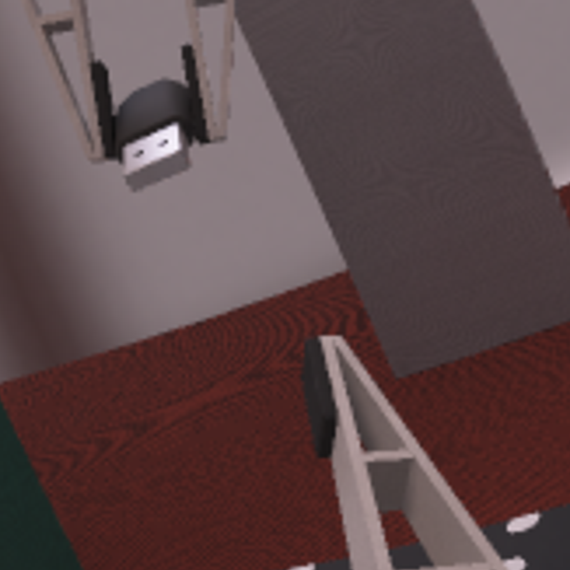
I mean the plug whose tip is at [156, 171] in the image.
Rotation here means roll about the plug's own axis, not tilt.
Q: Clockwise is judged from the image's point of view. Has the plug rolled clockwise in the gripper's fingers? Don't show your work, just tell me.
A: no
